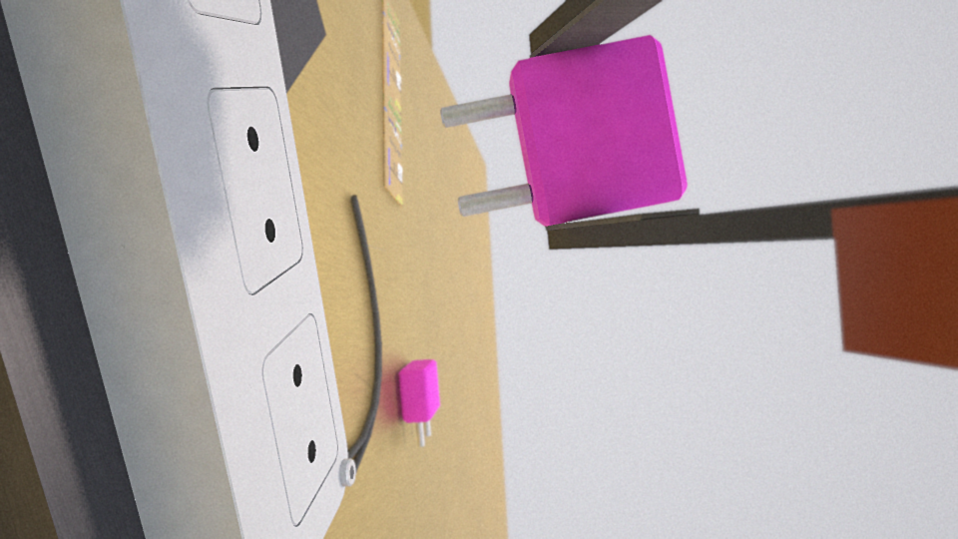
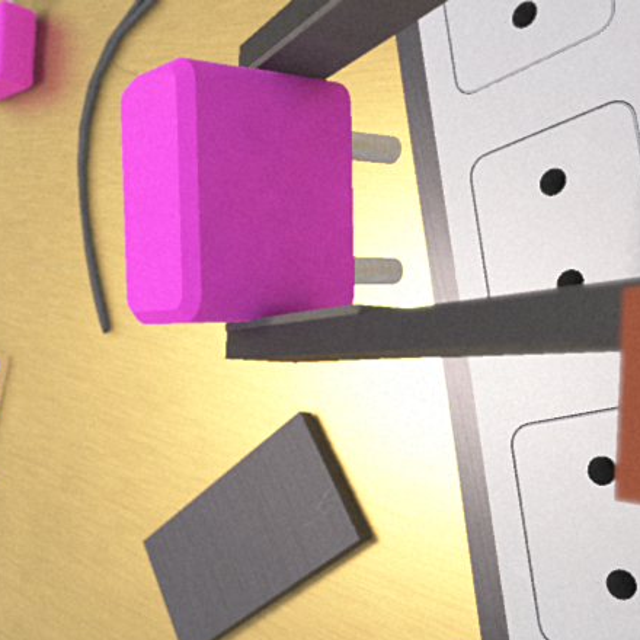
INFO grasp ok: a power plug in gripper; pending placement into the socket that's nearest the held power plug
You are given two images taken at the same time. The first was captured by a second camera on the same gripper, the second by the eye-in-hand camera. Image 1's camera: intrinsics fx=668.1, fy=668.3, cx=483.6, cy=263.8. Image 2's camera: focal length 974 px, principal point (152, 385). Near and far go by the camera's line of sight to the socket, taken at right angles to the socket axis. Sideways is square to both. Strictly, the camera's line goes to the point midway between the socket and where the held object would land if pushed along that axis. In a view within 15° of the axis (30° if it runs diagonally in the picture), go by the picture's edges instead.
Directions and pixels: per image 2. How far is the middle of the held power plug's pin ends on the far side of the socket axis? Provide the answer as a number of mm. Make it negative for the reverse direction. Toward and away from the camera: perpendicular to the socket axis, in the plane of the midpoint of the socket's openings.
6.6

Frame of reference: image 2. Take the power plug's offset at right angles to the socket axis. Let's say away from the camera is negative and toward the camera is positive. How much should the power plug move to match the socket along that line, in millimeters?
+6.6 mm
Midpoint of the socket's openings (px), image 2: (561, 232)
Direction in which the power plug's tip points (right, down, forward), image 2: [0.84, -0.05, 0.55]

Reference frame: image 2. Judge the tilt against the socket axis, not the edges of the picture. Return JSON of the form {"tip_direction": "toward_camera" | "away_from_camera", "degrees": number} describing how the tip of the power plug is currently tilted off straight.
{"tip_direction": "toward_camera", "degrees": 4}

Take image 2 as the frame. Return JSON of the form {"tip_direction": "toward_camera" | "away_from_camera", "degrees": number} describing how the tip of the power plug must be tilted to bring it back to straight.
{"tip_direction": "away_from_camera", "degrees": 4}
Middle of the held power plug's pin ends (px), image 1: (450, 162)
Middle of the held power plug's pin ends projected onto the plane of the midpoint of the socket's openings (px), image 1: (276, 178)

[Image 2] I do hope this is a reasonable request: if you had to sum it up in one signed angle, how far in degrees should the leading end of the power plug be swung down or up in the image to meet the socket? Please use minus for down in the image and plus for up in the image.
-9°

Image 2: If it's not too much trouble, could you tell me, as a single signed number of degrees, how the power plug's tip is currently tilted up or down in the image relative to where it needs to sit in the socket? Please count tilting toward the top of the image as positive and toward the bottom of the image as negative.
+9°
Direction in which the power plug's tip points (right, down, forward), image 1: [-0.98, 0.19, 0.00]
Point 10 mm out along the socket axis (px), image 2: (532, 222)

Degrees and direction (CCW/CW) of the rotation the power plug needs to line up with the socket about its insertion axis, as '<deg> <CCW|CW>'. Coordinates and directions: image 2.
13 CCW
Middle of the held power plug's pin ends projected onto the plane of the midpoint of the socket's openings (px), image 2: (520, 247)
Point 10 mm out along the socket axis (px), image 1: (308, 181)
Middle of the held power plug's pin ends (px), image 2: (394, 211)
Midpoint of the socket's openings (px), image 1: (261, 185)
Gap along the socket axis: 38.3 mm
